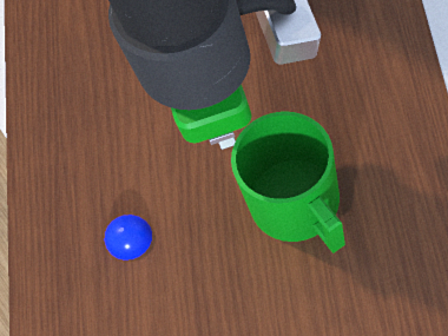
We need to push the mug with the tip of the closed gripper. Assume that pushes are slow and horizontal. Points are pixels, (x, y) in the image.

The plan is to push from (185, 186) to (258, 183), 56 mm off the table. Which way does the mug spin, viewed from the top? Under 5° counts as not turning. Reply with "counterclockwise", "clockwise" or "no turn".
no turn
